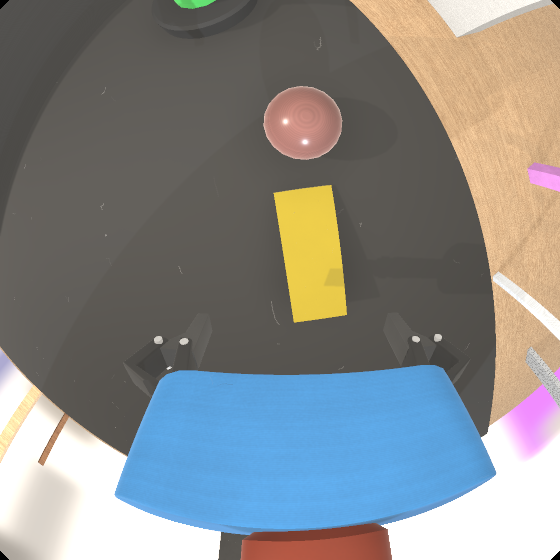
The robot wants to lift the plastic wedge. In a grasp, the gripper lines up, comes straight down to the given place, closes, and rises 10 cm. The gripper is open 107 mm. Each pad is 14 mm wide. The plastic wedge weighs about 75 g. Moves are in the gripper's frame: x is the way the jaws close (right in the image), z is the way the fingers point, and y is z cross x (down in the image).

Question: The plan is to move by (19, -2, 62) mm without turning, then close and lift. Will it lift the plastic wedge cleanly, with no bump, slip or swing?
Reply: No.

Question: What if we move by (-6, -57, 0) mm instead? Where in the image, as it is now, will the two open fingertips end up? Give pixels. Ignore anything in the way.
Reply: (185, 230) and (395, 231)

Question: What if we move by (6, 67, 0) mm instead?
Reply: (234, 391) and (370, 388)
